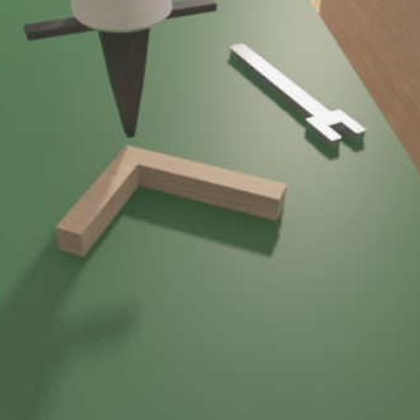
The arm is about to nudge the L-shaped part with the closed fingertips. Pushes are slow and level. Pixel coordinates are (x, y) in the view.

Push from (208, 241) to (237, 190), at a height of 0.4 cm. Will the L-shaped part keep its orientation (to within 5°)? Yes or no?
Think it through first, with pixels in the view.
In the view, it goes mostly up.
The center of mass is at (159, 190). Projected to the push's height, it's at (159, 196).
The push's line passes right of the center of mass.
Pushing up, right of the center of mass, turns it counterclockwise.
Answer: No
